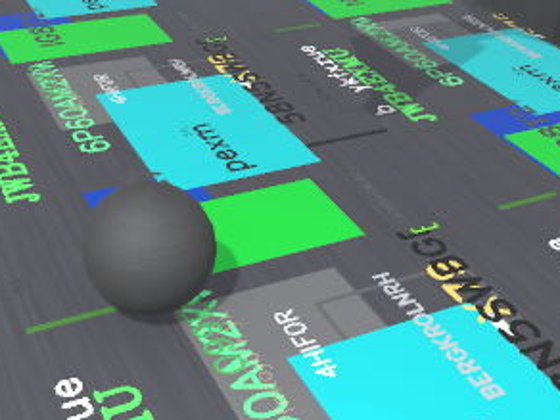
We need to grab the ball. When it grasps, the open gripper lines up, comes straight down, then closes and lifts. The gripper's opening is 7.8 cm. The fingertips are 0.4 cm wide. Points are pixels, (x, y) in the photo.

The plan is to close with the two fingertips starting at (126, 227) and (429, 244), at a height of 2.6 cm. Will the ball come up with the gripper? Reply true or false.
false
